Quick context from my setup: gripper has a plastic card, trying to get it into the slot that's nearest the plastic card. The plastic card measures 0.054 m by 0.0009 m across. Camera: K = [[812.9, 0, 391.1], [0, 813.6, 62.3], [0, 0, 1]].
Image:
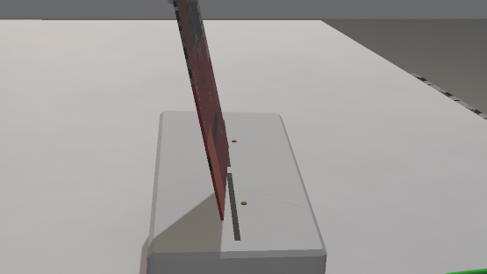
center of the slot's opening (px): (233, 203)
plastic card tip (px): (225, 180)
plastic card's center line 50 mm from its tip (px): (196, 43)
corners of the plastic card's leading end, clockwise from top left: (226, 149), (228, 148), (224, 218), (221, 219)
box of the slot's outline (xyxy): [226, 173, 240, 240]
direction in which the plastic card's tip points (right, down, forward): [0.12, 0.93, 0.35]
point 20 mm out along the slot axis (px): (236, 150)
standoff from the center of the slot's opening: 11 mm
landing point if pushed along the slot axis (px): (223, 209)
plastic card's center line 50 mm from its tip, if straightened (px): (233, 39)
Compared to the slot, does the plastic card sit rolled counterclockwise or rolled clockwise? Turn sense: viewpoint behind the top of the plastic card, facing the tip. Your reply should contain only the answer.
clockwise
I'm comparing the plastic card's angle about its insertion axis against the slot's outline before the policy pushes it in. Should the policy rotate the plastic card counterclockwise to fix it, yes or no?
Yes.
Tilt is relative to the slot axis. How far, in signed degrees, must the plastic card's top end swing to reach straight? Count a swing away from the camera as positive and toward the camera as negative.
+4°
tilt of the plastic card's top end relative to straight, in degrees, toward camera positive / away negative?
+4°
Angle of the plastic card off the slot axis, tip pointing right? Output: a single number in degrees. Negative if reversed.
13
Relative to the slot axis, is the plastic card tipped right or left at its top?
left
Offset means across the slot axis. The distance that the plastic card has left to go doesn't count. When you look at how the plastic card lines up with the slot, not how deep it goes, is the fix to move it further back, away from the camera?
Yes
